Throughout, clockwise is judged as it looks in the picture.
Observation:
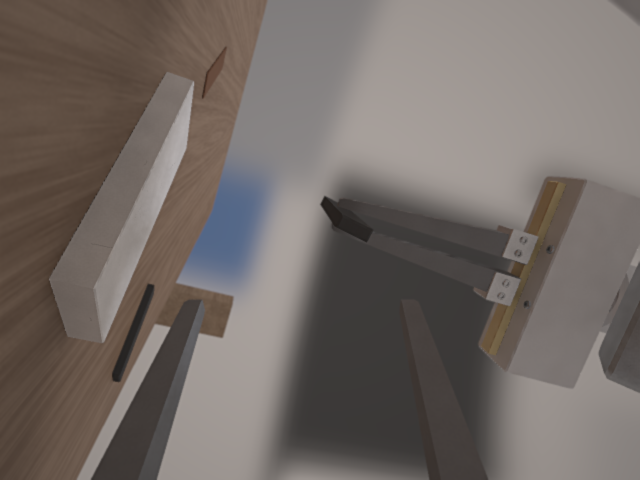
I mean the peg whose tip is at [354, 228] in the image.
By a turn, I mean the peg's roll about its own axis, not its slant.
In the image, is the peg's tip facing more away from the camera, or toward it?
Toward
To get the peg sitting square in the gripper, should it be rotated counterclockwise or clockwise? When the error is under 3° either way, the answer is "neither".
Counterclockwise
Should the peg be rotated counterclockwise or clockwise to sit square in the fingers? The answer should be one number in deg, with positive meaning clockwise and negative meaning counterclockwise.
-10
